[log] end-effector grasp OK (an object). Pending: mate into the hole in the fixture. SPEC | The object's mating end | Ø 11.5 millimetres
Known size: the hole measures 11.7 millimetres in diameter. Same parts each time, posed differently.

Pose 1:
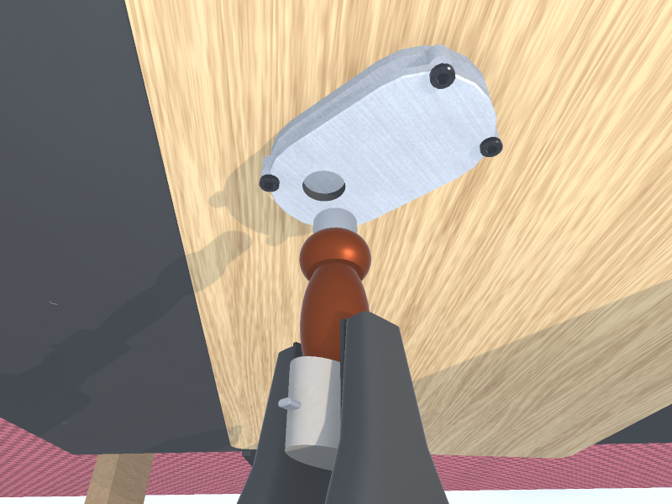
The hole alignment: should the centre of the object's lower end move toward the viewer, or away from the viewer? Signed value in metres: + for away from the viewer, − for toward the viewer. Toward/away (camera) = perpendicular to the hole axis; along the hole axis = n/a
-0.002
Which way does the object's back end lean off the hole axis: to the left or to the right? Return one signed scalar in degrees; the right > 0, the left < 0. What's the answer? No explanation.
0

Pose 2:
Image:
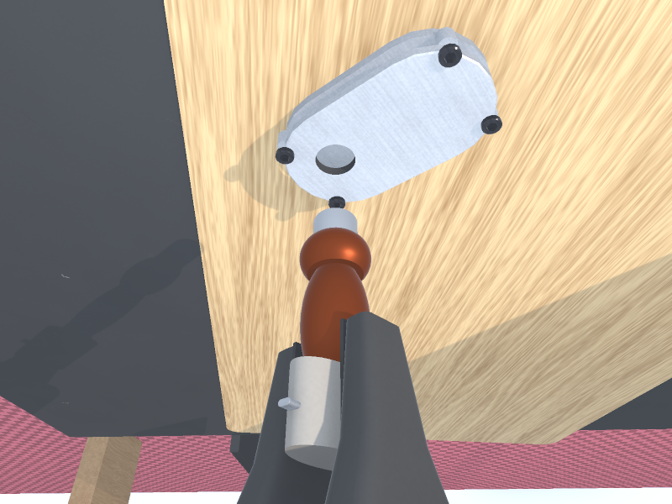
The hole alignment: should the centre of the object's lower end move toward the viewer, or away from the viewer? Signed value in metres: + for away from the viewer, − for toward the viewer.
0.000
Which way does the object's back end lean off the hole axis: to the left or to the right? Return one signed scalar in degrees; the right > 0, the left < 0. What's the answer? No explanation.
0

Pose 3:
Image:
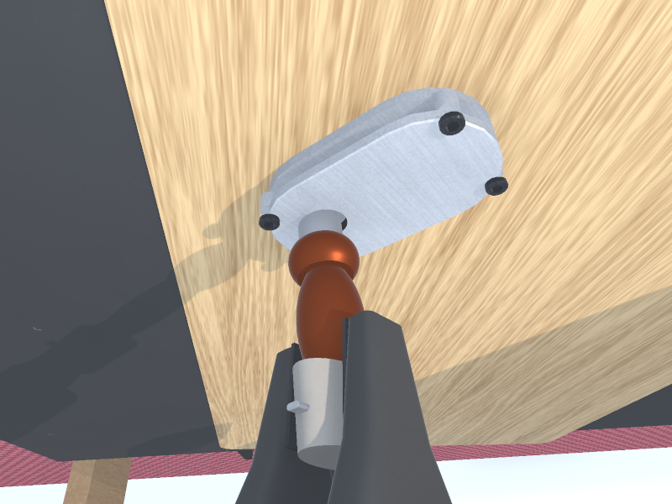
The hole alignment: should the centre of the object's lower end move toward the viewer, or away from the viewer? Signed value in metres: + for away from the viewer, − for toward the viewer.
0.000
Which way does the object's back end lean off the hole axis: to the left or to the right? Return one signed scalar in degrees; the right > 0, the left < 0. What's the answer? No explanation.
4

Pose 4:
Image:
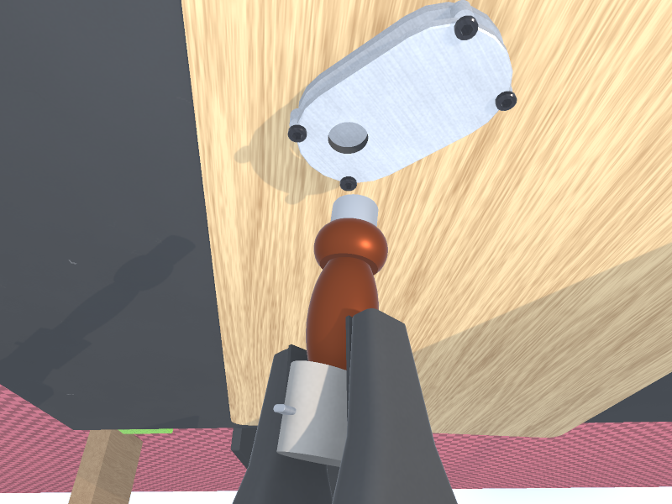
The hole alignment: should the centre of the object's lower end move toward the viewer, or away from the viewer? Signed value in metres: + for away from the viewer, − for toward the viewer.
0.002
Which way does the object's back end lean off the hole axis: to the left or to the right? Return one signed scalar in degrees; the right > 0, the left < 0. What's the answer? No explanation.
-7

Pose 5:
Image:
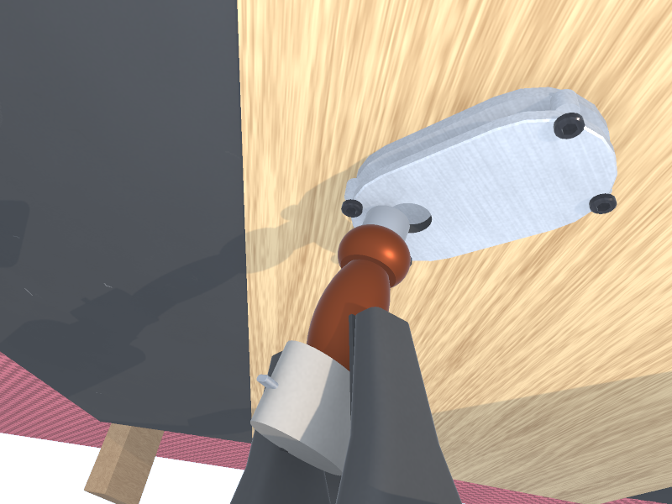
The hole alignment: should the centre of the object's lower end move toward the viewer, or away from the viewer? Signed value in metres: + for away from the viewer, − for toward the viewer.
0.000
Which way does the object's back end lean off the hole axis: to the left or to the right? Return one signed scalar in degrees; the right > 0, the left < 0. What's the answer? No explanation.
-12

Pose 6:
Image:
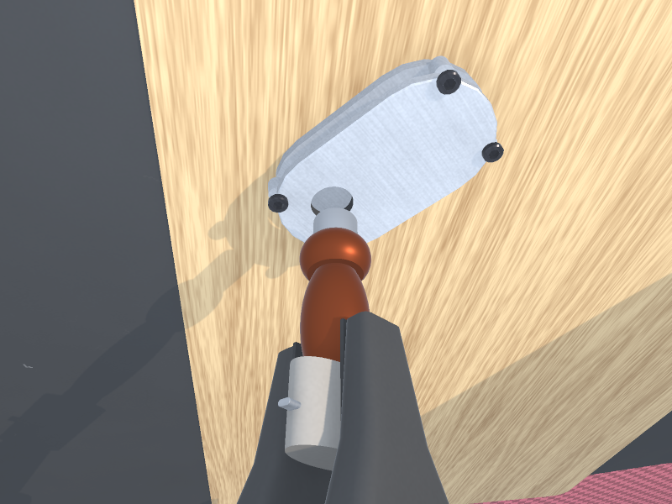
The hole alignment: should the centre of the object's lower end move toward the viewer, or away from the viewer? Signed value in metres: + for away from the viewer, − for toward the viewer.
0.000
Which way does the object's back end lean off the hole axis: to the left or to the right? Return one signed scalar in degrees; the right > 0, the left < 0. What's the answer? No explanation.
-8

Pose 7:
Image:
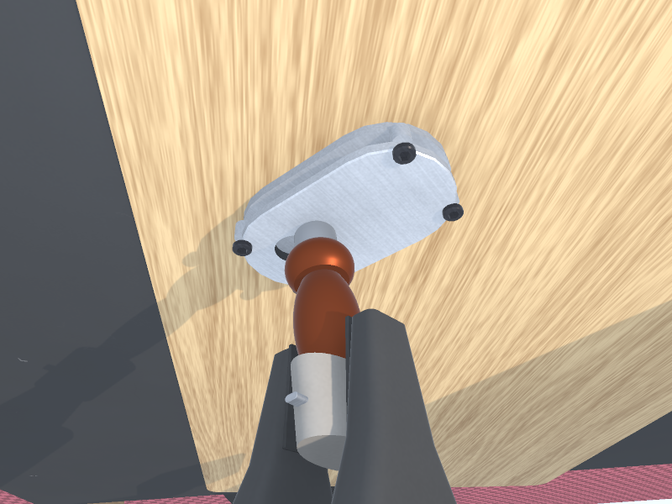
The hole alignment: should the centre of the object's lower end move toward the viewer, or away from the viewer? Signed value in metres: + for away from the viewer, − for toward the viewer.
0.007
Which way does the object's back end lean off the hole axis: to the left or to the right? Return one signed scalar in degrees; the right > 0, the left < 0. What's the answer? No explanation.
4

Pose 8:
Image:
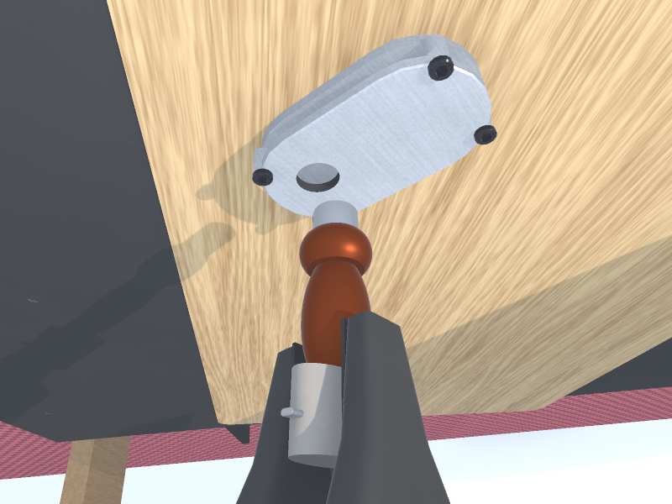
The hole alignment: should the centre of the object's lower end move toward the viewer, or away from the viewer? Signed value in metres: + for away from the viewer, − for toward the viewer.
0.000
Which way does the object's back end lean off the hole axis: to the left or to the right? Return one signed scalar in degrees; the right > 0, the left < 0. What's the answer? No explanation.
-4
